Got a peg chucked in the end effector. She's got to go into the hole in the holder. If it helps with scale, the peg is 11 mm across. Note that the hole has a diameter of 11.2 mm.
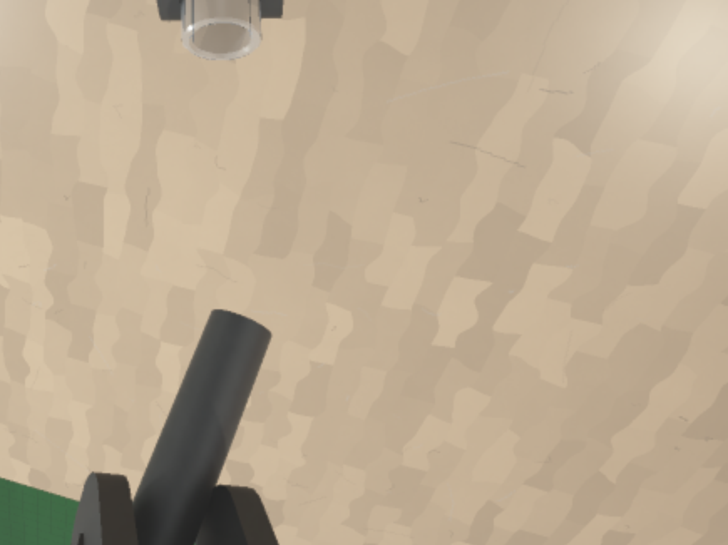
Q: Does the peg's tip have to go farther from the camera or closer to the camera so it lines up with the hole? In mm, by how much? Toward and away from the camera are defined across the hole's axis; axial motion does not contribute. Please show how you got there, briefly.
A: Leading end at (241, 323), hole at (221, 41)
Gap along the axis ≈ 52.7 mm
Pushed straight in, it lands at (233, 49)
Its miss has a component of 8.4 px farther from the camera
Scale that way ≈ 2.73 px/mm
Offset = 8.4 / 2.73 = 3.1 mm
Final answer: 3.1 mm closer

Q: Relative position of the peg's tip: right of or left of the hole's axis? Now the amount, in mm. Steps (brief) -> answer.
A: Leading end at (241, 323), hole at (221, 41)
Gap along the axis ≈ 52.7 mm
Pushed straight in, it lands at (233, 49)
Its miss has a component of 10.9 px right
Scale that way ≈ 5.25 px/mm
Offset = 10.9 / 5.25 = 2.1 mm
Final answer: 2.1 mm right

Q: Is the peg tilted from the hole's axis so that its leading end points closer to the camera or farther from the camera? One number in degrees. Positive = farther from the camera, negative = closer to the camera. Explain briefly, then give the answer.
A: If it were straight, the peg would be seen about 80° from end-on
It's seen about 76° from end-on
Its back end leans 80 - 76 = 4° closer to the camera, so its leading end points farther from the camera
Final answer: 4

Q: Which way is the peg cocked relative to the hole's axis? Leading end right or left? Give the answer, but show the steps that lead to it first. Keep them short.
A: Leading end at (241, 323)
30 mm back along its center line: (170, 504)
If it were straight, that would be at (247, 520)
The difference has a component of 76.6 px left
At about 6.56 px/mm, that's 76.6 / 6.56 = 11.7 mm
Its back end leans asin(11.7 / 30) = 23° that way, so its leading end points right
Final answer: right
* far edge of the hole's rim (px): (222, 56)
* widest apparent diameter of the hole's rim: 59 px
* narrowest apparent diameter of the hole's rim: 31 px
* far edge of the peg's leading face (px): (240, 331)
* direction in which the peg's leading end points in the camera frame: [0.37, -0.84, 0.40]
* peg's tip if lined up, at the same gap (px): (228, 320)
